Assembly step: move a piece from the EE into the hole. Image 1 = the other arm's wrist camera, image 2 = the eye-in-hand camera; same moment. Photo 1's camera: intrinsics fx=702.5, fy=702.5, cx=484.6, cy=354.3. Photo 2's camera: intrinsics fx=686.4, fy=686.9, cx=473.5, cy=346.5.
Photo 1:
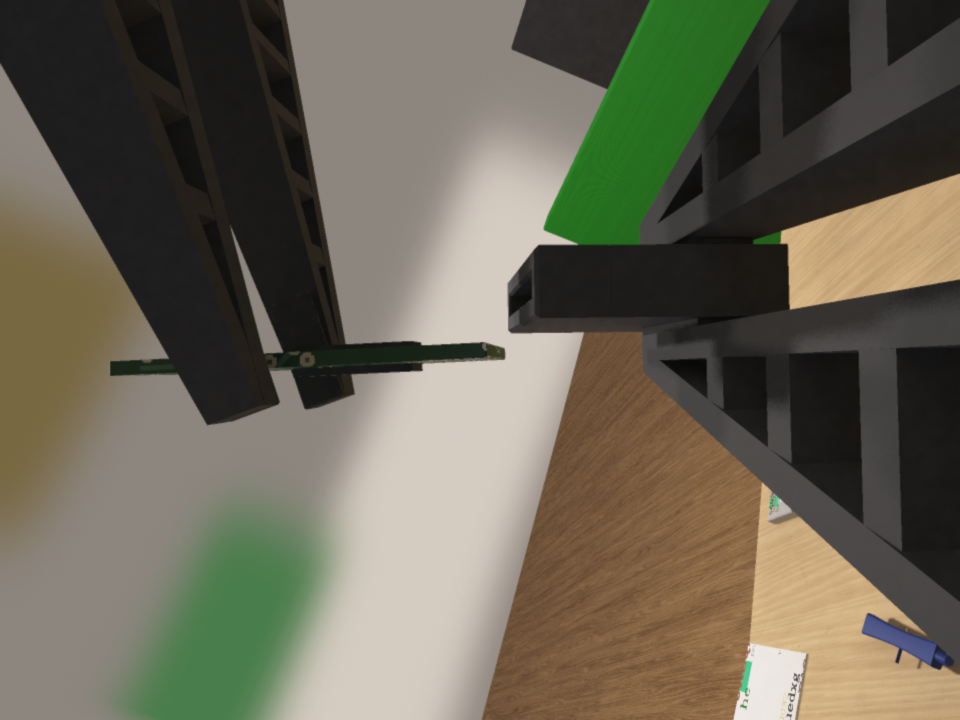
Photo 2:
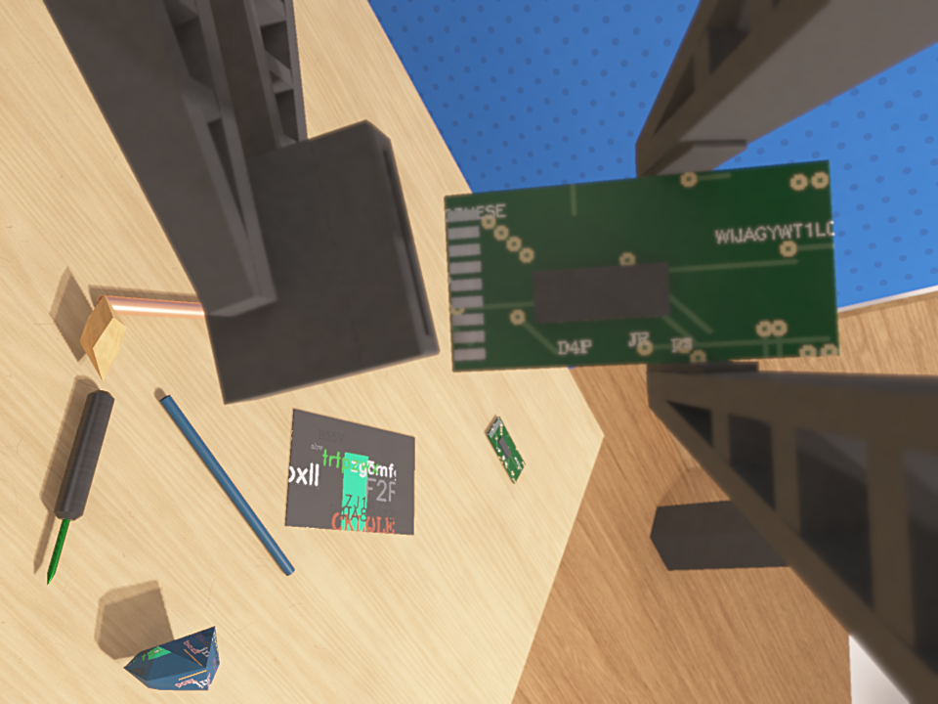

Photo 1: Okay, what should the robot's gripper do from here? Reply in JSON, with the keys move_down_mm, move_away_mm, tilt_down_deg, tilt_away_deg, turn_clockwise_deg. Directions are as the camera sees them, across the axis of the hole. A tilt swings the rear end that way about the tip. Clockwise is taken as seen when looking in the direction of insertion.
{"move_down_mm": -6.2, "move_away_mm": -4.7, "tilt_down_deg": -2, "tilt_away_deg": -11, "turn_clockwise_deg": 0}
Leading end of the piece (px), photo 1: (497, 351)
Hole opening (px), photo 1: (518, 296)
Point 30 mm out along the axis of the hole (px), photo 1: (239, 298)
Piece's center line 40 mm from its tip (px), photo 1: (174, 367)
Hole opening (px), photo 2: (407, 240)
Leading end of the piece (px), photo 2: (449, 284)
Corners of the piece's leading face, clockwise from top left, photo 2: (443, 195), (446, 198), (454, 372), (451, 372)
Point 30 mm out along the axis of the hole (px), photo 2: (685, 159)
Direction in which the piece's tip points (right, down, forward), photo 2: [-0.98, 0.05, 0.19]
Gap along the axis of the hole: 2.1 mm
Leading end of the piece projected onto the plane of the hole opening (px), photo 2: (432, 289)
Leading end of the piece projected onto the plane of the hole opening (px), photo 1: (514, 351)
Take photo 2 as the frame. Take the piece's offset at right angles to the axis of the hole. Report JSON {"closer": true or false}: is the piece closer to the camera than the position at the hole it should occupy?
{"closer": false}
